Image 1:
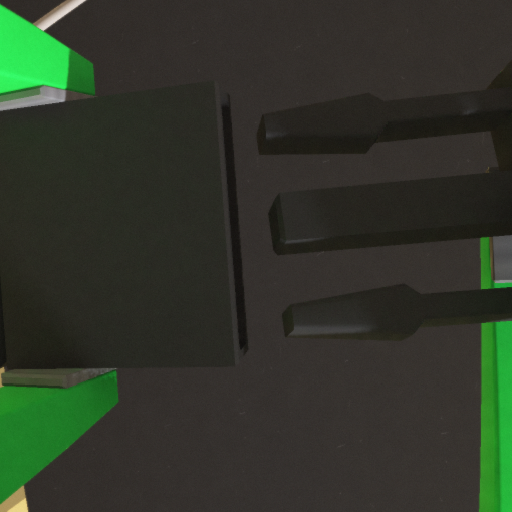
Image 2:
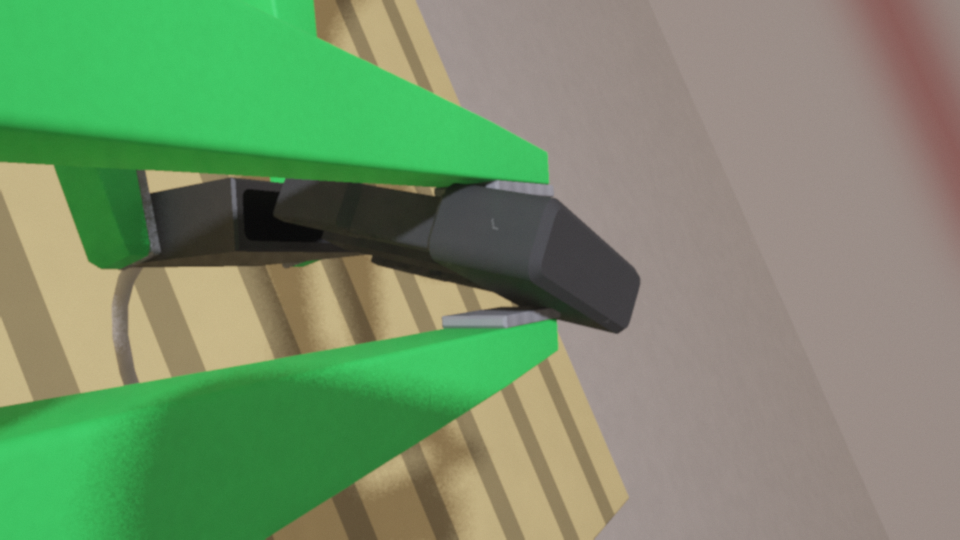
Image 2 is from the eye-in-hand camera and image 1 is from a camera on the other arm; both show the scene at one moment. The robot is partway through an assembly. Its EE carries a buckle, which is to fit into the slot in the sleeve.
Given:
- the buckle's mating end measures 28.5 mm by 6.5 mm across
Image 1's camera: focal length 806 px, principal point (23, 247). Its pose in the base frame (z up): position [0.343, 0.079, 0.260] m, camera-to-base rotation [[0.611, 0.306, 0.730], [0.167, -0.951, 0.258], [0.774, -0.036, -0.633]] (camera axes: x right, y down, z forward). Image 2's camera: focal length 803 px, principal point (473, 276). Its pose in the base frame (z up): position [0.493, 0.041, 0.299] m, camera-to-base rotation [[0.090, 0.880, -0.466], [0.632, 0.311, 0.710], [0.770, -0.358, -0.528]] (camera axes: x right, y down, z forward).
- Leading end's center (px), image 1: (274, 225)
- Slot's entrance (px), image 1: (234, 223)
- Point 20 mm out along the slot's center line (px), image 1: (423, 208)
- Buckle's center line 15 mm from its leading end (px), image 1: (408, 212)
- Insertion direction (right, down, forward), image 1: [-0.93, 0.07, 0.37]
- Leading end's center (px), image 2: (338, 222)
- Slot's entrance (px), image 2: (318, 218)
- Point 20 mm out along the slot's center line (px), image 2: (424, 204)
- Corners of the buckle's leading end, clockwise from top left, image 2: (287, 170), (392, 228), (380, 266), (272, 215)
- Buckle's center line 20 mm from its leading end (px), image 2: (448, 245)
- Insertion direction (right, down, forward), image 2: [-0.84, 0.06, 0.54]
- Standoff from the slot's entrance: 4.4 mm
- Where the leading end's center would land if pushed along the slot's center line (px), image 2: (316, 225)
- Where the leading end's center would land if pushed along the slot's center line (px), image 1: (235, 228)
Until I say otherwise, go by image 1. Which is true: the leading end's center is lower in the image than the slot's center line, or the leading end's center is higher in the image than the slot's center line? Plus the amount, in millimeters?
Lower, 0.6 mm
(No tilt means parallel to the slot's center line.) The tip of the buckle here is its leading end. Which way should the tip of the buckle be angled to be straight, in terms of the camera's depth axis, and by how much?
Away from the camera, 14°
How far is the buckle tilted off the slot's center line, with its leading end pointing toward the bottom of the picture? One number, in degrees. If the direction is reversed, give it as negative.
1
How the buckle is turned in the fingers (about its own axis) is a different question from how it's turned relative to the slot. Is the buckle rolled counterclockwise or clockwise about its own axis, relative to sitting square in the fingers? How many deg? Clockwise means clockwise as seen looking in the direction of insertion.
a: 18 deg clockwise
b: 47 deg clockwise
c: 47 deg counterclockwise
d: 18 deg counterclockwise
a
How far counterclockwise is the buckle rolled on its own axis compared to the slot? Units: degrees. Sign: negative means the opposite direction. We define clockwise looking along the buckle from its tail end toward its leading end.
-16
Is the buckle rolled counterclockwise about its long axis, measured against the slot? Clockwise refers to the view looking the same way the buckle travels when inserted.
No
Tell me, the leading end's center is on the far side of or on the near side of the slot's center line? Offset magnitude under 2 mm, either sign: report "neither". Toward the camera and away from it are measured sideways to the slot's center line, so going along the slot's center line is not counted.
neither
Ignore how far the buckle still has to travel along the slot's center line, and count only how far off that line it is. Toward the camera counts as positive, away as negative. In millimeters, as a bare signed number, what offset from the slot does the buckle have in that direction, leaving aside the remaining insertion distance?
-1.1
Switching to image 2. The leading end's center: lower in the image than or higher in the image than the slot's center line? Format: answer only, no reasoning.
Lower
